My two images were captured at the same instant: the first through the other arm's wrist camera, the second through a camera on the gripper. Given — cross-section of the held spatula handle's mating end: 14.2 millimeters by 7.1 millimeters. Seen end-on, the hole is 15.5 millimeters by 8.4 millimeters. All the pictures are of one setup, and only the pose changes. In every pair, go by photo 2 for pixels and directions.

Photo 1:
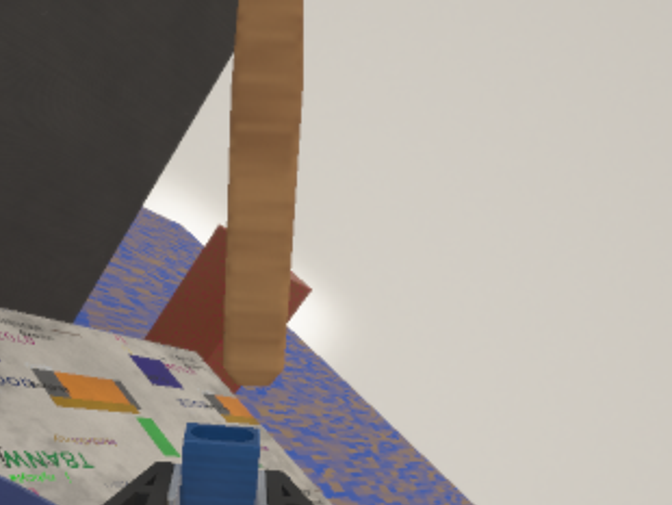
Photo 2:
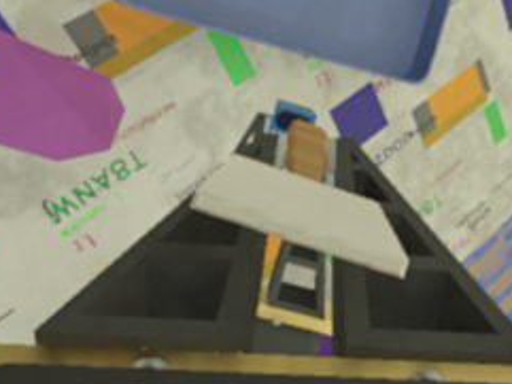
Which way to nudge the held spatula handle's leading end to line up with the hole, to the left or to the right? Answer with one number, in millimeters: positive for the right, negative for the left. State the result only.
-5.6
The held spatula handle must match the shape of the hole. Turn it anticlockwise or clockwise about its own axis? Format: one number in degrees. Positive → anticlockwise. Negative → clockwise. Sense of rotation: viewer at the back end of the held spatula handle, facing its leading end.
3
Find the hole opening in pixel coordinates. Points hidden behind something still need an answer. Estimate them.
(293, 122)
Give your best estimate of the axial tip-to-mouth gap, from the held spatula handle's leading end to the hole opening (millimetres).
13.7 mm

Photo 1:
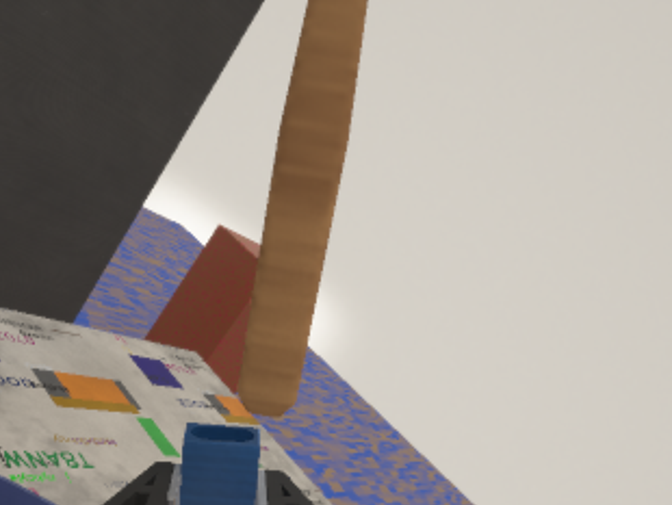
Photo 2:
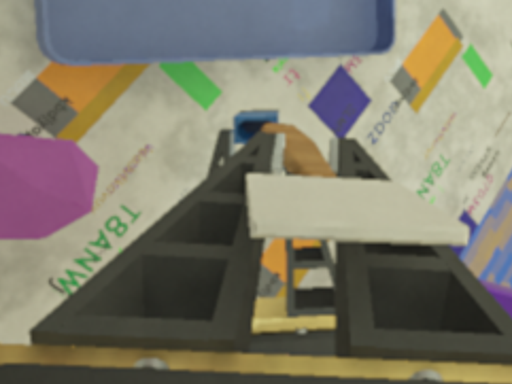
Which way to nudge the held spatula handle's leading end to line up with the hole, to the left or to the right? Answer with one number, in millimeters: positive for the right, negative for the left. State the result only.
-9.3
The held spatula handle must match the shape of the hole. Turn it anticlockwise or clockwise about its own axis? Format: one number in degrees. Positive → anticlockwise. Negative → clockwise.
5
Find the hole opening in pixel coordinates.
(256, 130)
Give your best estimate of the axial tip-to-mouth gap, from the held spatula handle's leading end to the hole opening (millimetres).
6.4 mm
